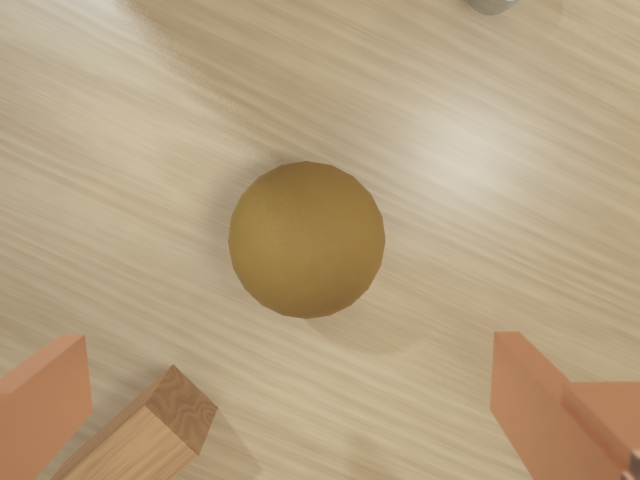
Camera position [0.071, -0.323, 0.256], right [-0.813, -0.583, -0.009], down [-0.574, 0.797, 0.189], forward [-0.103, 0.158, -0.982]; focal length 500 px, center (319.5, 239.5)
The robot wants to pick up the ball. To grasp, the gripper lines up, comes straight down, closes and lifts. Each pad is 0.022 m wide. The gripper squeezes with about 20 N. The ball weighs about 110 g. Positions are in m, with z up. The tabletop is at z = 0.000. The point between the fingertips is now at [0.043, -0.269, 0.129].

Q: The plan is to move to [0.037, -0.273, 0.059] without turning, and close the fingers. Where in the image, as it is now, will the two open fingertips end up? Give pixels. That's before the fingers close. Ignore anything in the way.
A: [187, 297] and [453, 294]

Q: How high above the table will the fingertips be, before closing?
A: 0.059 m

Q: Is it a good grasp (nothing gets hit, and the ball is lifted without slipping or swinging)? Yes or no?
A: No
